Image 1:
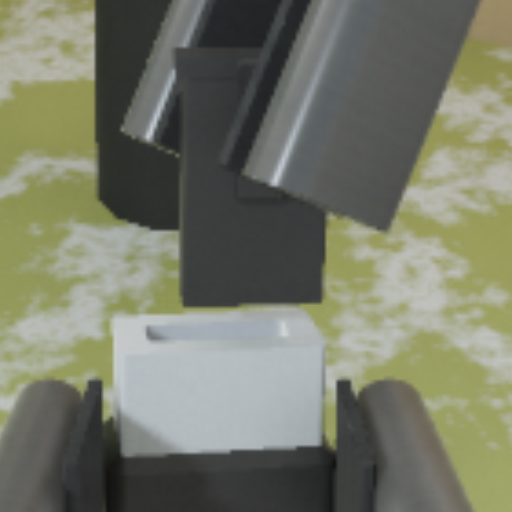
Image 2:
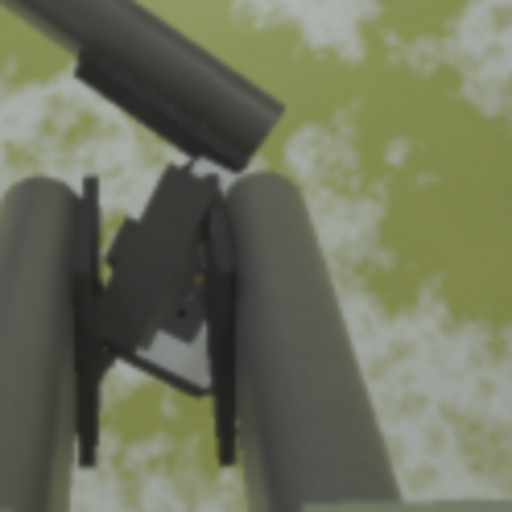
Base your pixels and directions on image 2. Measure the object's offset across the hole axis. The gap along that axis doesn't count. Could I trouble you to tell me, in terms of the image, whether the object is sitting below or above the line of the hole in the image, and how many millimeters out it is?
Below, 1.0 mm
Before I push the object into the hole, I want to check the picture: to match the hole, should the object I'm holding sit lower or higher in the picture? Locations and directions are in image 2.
higher
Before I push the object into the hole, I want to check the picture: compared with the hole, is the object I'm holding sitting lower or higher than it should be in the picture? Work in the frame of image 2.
lower
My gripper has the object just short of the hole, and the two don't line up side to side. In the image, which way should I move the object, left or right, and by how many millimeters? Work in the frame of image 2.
Right, 4.7 mm
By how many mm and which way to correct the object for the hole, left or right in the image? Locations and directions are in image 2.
4.7 mm right
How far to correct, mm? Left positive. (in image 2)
-4.7 mm
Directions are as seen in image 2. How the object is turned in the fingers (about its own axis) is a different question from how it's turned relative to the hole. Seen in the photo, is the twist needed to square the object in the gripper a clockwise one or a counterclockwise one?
It's a counterclockwise twist.
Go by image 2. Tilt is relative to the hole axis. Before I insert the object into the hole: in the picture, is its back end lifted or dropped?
Lifted
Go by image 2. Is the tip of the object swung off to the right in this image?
Yes.
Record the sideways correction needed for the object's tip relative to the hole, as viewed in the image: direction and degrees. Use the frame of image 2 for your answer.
Left, 3.3°
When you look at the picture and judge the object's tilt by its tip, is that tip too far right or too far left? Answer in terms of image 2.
The tip is too far right.
